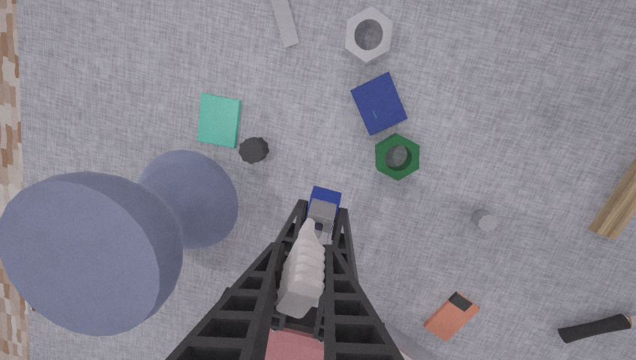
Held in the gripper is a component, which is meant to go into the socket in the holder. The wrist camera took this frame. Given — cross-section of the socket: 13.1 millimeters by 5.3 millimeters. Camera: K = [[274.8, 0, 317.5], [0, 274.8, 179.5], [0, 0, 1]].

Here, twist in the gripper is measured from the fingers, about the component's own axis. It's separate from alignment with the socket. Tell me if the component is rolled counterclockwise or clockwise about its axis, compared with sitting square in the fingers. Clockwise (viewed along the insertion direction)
Clockwise

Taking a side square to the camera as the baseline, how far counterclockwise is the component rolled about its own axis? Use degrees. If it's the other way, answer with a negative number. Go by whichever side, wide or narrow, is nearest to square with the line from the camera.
-22

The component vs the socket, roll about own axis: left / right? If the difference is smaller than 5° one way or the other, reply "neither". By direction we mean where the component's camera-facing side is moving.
Right

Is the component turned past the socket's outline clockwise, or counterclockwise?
clockwise

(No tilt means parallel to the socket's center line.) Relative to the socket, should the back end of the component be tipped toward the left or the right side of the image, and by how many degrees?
Toward the left side, 7 degrees

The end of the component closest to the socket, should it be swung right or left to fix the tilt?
It should be swung right.

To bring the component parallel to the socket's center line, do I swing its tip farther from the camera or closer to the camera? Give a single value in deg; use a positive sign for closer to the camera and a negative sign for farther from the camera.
6

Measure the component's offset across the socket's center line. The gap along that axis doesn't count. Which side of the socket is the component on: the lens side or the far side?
the lens side

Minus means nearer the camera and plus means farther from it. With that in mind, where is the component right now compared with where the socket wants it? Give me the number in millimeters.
-3 mm

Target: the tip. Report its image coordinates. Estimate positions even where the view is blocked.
x=306, y=225

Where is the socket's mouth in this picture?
x=317, y=231

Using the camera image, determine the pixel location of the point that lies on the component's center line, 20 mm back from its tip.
x=304, y=250

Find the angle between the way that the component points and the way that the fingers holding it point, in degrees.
0

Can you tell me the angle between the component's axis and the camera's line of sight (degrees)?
38

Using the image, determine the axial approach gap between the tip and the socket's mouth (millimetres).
1

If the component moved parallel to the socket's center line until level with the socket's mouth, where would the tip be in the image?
x=307, y=223
